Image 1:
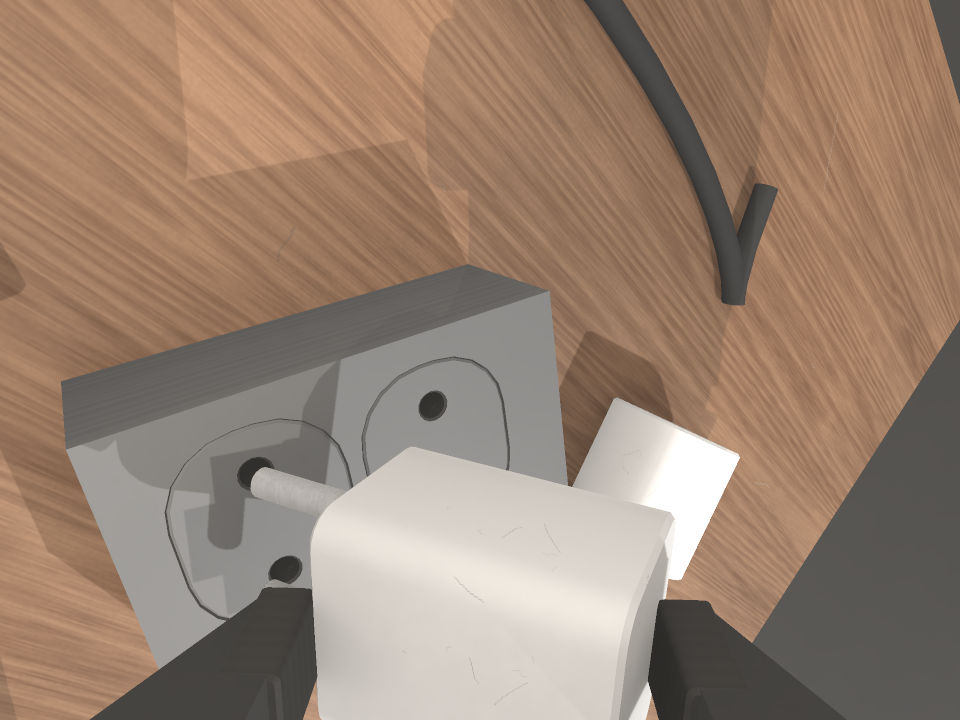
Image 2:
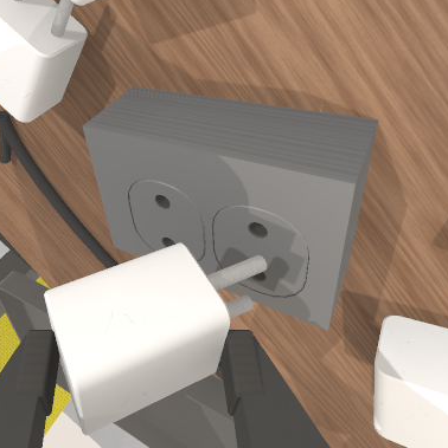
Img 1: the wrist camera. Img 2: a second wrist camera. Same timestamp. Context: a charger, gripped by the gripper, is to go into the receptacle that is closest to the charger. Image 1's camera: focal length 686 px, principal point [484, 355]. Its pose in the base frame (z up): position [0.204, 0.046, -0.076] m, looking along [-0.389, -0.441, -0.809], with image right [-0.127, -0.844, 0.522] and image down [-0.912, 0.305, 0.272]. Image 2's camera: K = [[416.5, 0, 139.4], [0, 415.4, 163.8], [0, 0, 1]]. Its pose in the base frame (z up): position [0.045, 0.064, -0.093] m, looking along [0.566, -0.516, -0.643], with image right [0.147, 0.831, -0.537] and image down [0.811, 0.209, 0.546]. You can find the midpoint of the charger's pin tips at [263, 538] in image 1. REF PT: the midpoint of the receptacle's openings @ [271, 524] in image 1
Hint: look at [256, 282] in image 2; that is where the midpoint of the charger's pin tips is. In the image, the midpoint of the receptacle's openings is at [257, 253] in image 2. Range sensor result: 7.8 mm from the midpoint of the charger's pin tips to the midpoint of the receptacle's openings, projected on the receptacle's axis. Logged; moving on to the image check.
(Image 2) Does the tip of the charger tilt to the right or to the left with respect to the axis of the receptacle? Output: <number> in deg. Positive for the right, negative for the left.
33
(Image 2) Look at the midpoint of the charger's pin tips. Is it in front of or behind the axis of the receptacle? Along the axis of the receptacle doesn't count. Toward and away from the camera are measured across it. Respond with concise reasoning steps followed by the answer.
Image 2: tip at [256, 282], receptacle at [257, 253]
Image 1: tip at [263, 538], receptacle at [271, 524]
Let g be the gap along the axis, d the offset away from image 2's camera, and s the offset to the right in image 2
s ≈ 3.3 mm
In image 2 it looks 7.4 mm out along the axis: 0.77 g + 0.64 d - 0.01 s = 7.4
In image 1 it looks 1.2 mm out along the axis: 0.54 g - 0.75 d - 0.37 s = 1.2
Solving: g = 7.7 mm, d = 2.3 mm
Answer: Behind
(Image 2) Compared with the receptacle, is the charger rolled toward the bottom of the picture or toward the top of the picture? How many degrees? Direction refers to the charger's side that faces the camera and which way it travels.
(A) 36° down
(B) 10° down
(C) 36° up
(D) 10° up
B
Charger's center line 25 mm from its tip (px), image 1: [408, 590]
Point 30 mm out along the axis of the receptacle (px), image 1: [336, 637]
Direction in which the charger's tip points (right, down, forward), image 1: [-0.90, -0.17, 0.40]
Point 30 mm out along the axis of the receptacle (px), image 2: [214, 336]
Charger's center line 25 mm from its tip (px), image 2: [178, 315]
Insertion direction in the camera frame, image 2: [0.54, -0.55, 0.64]
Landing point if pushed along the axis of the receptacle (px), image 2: [265, 263]
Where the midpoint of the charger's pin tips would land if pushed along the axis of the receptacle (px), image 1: [250, 514]
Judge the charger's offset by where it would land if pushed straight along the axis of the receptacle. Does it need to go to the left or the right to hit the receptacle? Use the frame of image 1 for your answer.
right
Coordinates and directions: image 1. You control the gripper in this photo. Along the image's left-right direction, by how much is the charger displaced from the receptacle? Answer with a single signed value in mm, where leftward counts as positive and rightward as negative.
+2.0 mm
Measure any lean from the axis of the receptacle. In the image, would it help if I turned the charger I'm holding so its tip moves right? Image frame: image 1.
Yes
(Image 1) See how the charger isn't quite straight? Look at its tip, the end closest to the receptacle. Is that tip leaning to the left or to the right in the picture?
Left
